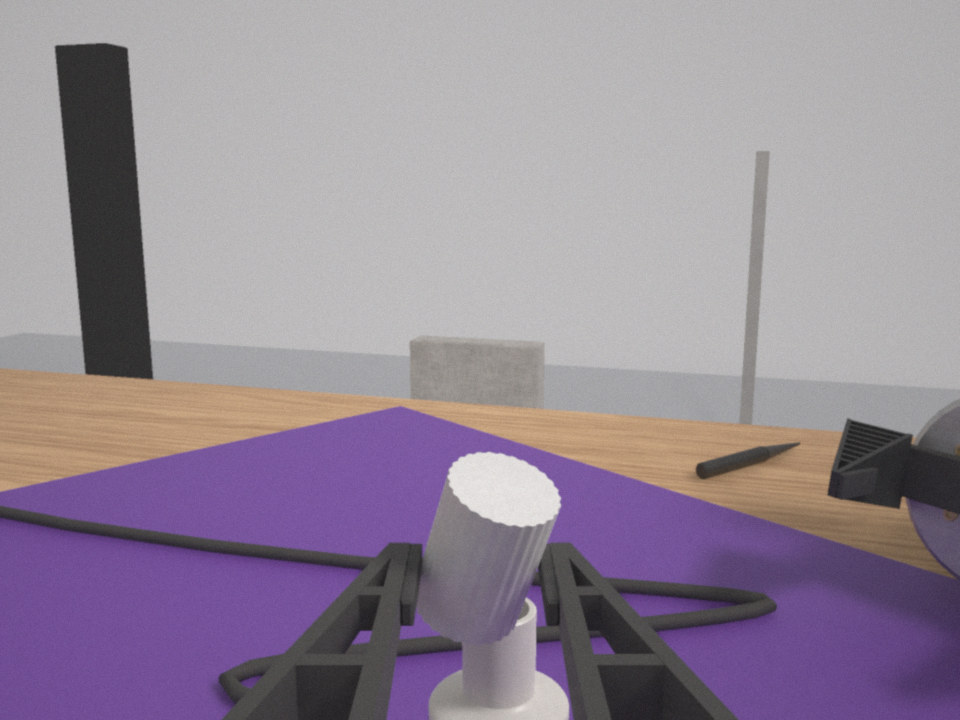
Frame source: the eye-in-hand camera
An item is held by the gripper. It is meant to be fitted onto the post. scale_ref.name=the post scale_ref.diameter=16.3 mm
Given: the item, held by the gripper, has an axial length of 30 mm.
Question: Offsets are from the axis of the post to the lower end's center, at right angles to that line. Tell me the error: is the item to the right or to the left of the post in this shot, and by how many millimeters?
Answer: To the left, 7 millimeters

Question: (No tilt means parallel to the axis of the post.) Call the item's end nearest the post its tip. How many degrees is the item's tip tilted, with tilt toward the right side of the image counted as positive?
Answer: -14.6°

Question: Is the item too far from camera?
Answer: No

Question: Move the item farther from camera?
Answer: Yes

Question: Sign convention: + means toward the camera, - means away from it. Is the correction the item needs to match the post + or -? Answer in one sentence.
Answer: The correction is -.

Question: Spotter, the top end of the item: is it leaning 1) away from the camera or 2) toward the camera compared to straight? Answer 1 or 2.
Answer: 2

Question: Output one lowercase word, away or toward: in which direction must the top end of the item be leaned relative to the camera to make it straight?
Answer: away
